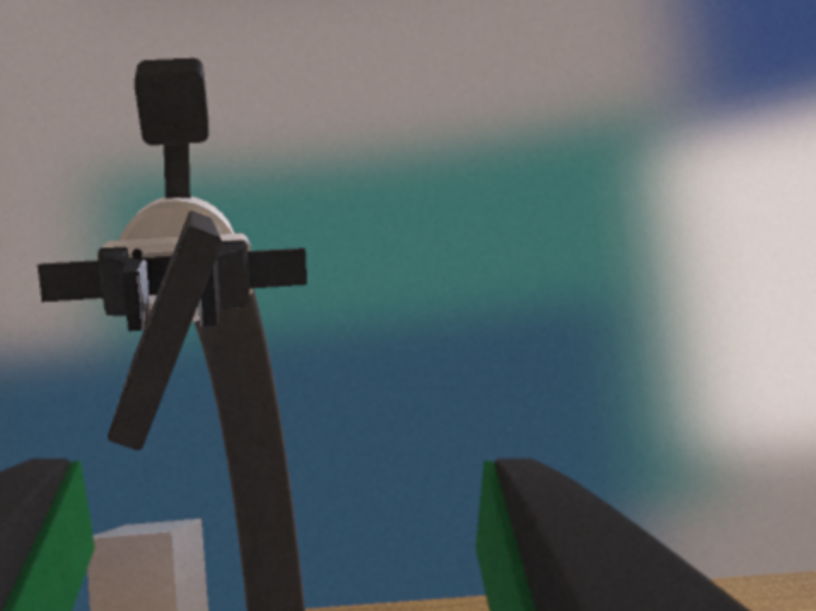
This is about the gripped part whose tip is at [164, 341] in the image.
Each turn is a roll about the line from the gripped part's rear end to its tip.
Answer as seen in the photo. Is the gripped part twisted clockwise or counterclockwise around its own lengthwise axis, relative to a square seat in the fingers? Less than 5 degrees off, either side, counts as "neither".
clockwise
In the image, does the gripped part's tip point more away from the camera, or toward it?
toward
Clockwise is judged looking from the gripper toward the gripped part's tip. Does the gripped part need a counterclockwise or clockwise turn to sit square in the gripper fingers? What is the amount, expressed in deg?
clockwise, 25 degrees
